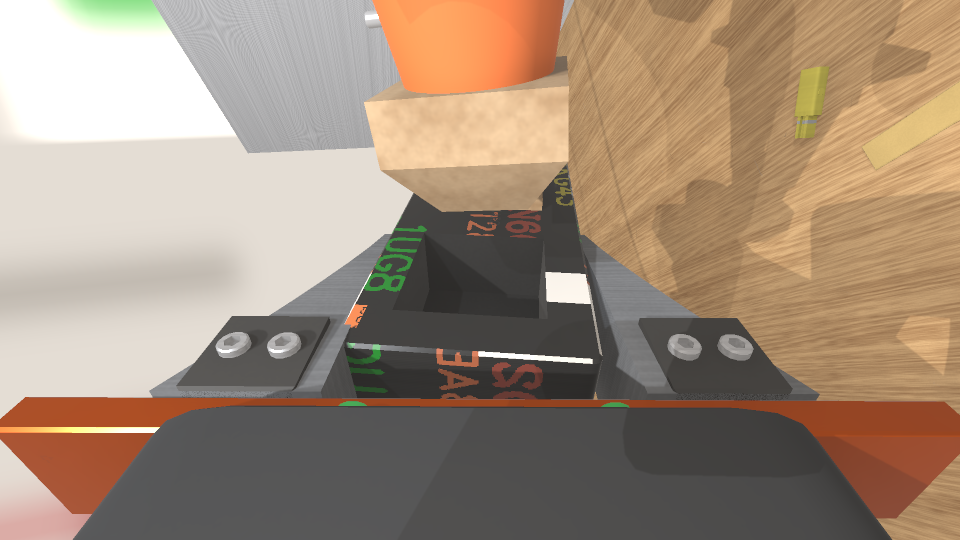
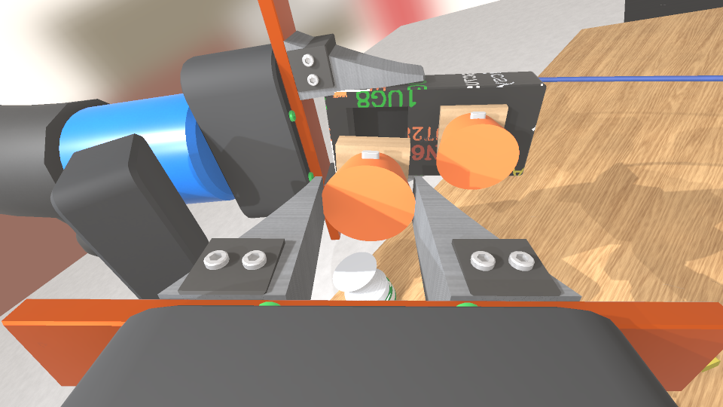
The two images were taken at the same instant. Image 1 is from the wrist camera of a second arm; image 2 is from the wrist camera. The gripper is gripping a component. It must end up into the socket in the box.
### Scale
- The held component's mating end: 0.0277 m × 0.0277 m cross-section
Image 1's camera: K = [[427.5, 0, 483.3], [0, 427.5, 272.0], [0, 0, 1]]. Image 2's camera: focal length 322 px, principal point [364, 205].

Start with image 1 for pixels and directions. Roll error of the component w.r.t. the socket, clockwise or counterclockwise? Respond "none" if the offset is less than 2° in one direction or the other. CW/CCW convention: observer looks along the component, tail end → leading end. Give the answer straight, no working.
clockwise
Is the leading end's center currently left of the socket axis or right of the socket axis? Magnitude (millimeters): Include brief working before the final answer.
Leading end at [490, 193], socket at [477, 269]
Gap along the axis ≈ 17.2 mm
Pushed straight in, it lands at [489, 269]
Its miss has a component of 12.6 px right
Scale that way ≈ 4.83 px/mm
Offset = 12.6 / 4.83 = 2.6 mm
=> right, 2.6 mm
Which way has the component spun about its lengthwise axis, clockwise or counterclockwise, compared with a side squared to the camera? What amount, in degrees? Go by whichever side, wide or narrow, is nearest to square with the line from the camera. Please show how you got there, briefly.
Across its leading end, its midline runs from [451, 194] to [530, 191]
Square to the camera, that would run from [450, 197] to [530, 188]
So it's rolled about 10° clockwise
=> clockwise, 10°
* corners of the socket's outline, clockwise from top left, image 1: [424, 232], [544, 238], [547, 319], [392, 309]
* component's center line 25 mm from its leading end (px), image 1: [475, 39]
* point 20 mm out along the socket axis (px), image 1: [475, 178]
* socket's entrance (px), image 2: [378, 135]
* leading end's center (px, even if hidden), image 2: [375, 158]
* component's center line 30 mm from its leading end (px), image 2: [369, 192]
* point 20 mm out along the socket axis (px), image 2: [374, 156]
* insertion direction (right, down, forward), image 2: [0.12, -0.62, 0.78]
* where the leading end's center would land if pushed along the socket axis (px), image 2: [378, 140]
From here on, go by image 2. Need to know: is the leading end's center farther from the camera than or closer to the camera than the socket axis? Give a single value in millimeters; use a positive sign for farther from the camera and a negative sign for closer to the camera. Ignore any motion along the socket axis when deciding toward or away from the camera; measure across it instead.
2.5
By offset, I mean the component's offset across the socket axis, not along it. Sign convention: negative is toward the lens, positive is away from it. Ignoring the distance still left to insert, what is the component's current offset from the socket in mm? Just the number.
2.5
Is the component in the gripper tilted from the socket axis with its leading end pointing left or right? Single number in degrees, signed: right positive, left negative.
0
